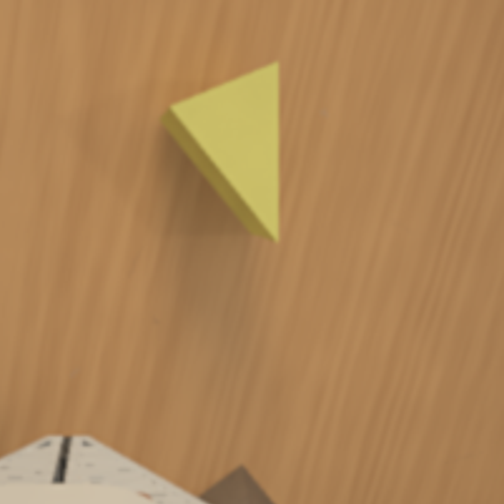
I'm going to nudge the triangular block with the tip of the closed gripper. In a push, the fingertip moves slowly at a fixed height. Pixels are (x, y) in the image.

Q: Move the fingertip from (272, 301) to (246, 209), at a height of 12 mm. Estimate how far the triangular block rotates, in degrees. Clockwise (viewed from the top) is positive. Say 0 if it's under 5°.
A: 0
